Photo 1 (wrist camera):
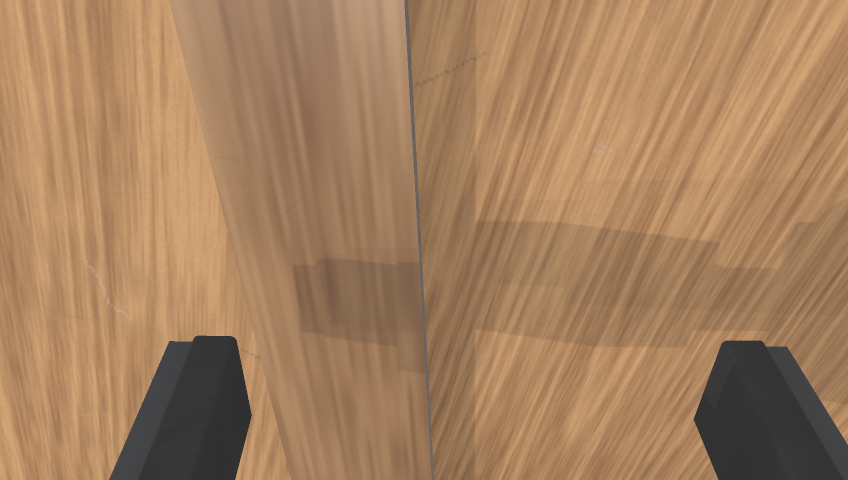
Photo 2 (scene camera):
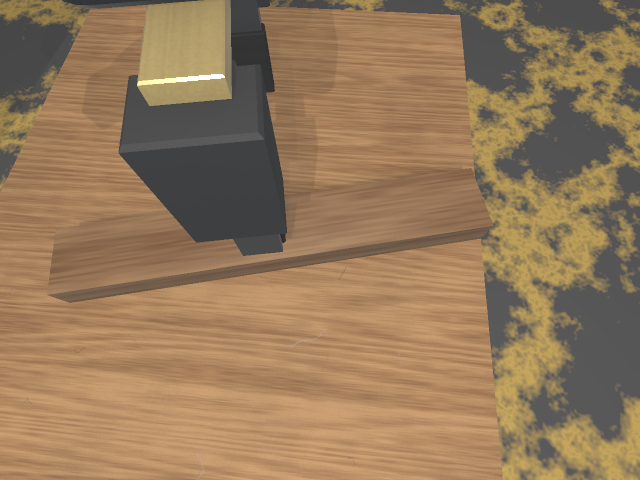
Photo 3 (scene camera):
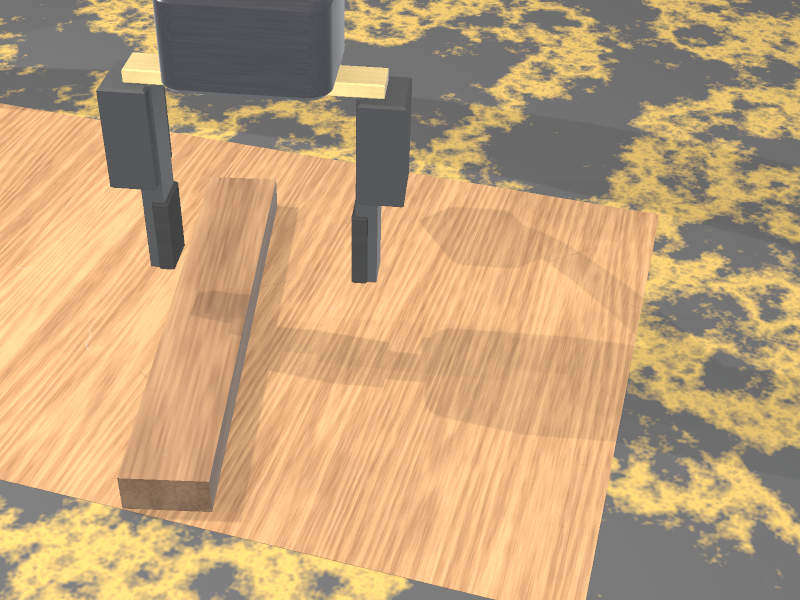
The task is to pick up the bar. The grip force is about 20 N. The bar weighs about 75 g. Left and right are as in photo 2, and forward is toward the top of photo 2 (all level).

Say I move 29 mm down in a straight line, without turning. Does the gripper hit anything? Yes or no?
Yes
